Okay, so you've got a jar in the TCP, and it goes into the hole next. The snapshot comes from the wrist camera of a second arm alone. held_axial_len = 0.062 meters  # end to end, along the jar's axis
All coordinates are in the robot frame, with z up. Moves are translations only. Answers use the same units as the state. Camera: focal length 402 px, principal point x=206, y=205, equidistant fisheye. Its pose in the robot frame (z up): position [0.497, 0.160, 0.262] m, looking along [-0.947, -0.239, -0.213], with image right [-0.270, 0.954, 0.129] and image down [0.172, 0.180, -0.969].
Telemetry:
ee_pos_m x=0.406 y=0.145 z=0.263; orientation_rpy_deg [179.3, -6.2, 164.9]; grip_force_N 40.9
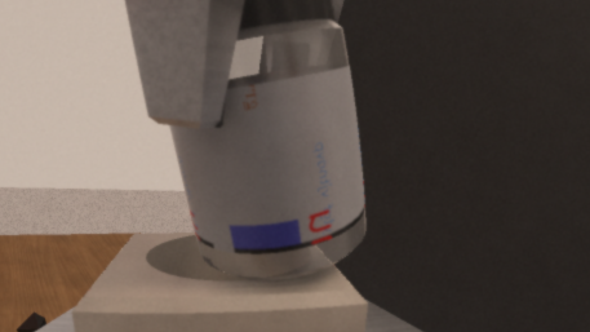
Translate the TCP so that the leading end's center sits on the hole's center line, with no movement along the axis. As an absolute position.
x=0.401 y=0.130 z=0.260
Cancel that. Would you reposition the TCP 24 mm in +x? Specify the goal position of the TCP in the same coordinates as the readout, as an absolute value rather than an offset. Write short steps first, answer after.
Now at x=0.406 y=0.145 z=0.263
Move by x=0.024 y=0.000 z=0.000
x: 0.406 + 0.024 = 0.430
y: 0.145 + 0.000 = 0.145
z: 0.263 + 0.000 = 0.263
Answer: x=0.430 y=0.145 z=0.263
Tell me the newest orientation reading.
[179.3, -6.2, 164.9]
